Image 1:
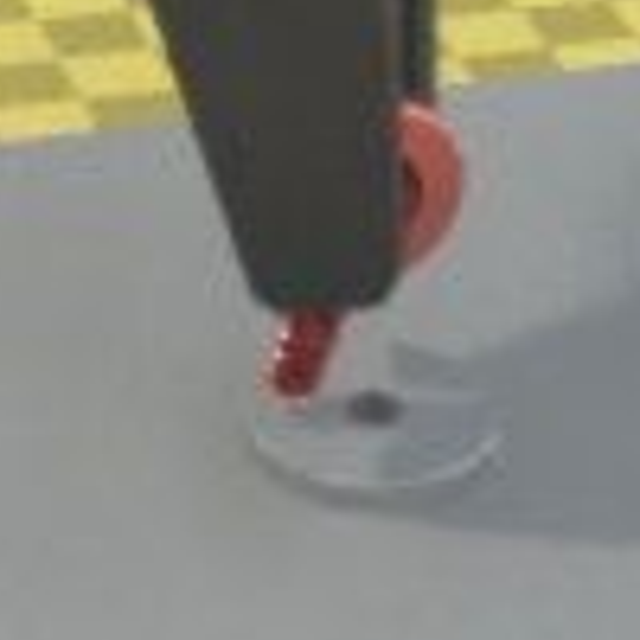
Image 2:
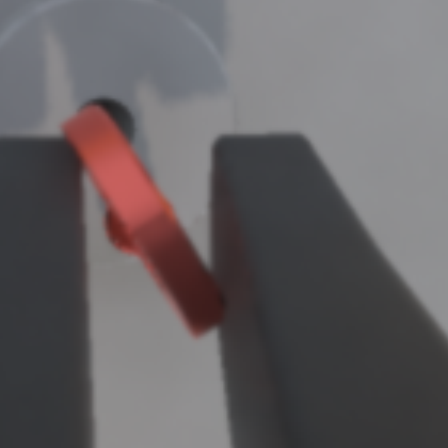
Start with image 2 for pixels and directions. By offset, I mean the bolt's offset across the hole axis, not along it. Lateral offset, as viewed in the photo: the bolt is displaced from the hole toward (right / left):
Right
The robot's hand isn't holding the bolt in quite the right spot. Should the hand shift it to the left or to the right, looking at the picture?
It should shift it to the left.
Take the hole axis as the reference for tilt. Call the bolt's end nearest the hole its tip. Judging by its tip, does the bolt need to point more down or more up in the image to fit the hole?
up
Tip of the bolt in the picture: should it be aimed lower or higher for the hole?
higher
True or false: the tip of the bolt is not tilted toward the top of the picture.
True
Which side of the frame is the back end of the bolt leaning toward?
Left
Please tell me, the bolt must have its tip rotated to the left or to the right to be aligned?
To the left.
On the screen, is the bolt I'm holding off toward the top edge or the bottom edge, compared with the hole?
bottom
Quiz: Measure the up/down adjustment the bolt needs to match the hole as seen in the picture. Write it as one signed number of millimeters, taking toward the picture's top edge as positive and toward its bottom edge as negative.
+5.6 mm
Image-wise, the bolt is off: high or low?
Low
